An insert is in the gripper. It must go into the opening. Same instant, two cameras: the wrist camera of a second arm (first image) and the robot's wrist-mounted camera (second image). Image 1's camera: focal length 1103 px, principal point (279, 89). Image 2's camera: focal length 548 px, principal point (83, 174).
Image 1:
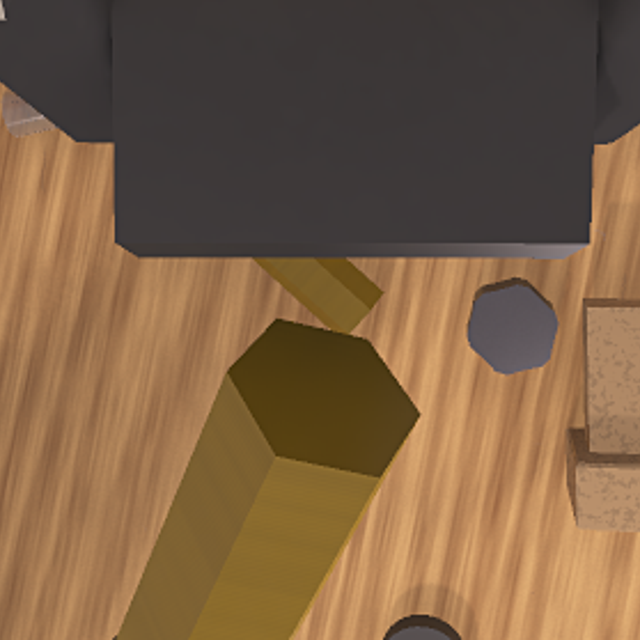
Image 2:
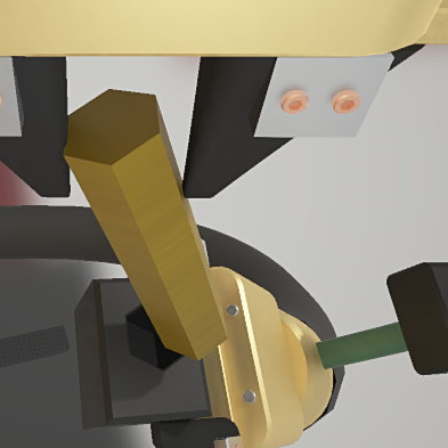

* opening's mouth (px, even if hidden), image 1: (310, 228)
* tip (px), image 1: (325, 393)
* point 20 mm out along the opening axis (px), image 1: (308, 402)
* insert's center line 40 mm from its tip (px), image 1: (222, 602)
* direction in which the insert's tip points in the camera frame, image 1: [0.30, -0.80, -0.52]
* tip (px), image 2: (193, 326)
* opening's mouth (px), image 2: (158, 332)
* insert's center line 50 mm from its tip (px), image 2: (156, 236)
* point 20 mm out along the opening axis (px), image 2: (176, 320)
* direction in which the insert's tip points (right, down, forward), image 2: [0.32, 0.64, 0.70]
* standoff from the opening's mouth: 16 mm
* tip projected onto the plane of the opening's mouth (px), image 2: (177, 335)
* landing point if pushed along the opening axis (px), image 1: (326, 243)
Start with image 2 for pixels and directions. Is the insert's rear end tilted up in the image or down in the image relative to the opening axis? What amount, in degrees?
up, 15°
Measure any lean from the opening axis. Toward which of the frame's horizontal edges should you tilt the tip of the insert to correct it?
Toward the top edge
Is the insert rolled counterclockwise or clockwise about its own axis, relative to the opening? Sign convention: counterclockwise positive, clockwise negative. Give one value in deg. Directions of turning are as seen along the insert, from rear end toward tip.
-4
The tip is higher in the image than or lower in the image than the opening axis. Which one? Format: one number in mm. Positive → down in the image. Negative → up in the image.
1
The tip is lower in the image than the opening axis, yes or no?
yes
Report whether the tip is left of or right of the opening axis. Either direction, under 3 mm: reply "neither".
right
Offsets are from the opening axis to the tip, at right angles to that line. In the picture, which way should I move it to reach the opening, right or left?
left
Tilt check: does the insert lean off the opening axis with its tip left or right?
right
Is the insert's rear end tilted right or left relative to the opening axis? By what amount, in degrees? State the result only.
left, 27°
